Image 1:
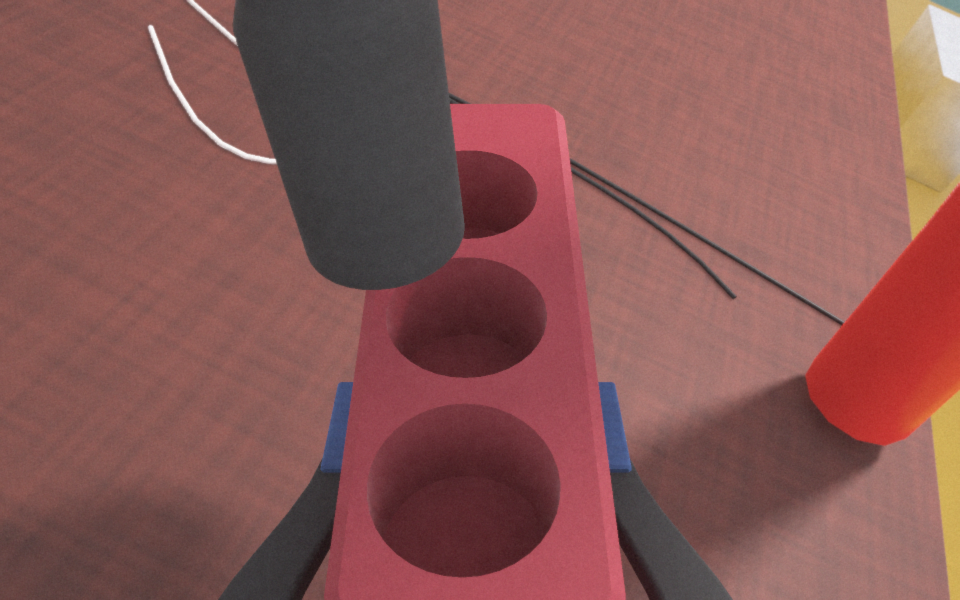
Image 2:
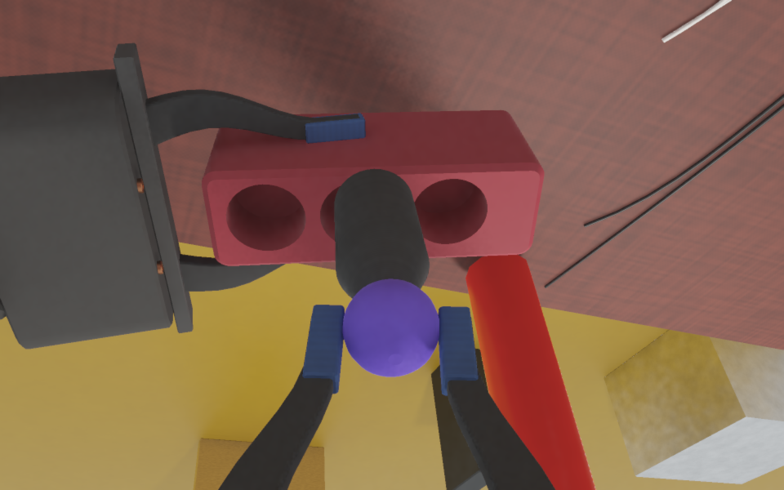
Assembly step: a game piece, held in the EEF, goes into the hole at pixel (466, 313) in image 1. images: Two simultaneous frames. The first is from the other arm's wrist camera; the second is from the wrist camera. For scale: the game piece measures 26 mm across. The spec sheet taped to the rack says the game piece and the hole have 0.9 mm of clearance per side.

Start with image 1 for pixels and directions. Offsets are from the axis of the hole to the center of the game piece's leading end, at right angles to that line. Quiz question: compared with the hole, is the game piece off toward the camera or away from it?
Away from it

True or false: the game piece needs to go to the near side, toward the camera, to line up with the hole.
True

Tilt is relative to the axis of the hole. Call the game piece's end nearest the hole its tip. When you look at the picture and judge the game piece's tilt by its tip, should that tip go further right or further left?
The tip should go further left.

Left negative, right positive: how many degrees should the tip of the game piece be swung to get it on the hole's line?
-4°

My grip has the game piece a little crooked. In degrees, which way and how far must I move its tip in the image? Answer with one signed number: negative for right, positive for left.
4°

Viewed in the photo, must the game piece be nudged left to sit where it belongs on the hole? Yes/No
No
